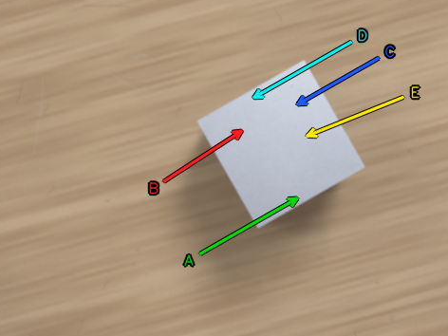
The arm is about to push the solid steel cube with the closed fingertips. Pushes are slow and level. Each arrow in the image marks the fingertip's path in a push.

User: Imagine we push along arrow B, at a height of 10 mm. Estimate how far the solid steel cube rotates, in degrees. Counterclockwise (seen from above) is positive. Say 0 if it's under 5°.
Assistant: -28
